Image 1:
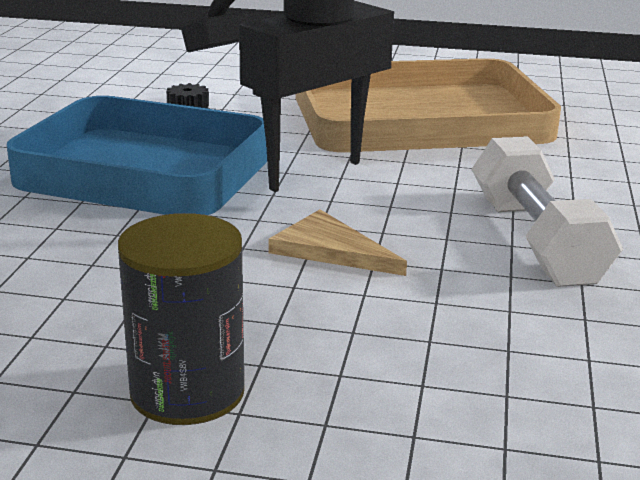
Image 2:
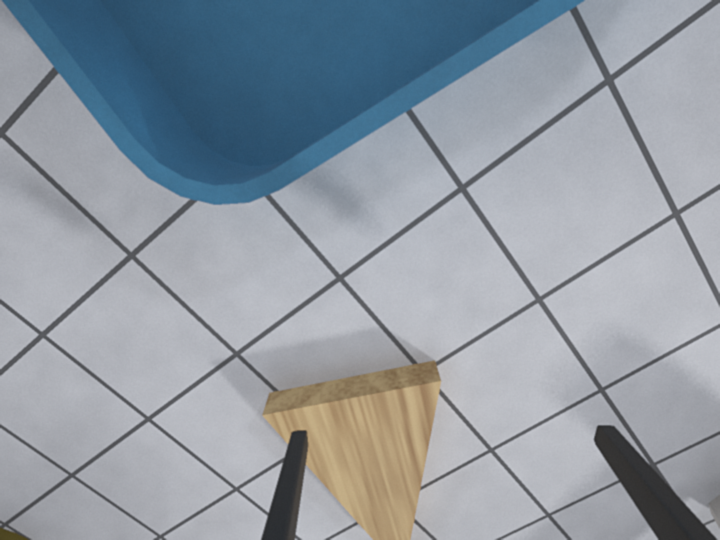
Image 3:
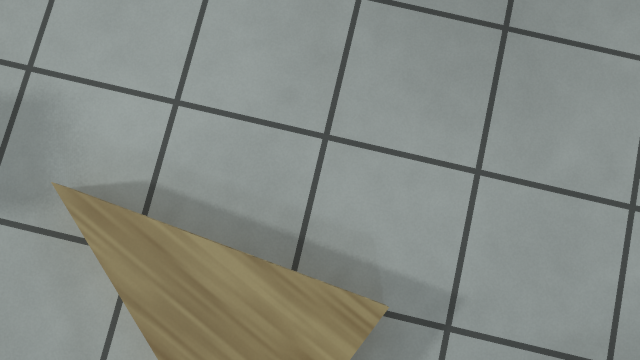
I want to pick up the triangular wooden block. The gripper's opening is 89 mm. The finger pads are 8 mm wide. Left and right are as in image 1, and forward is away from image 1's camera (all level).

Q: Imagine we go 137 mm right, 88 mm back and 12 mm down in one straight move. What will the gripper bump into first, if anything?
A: Nothing
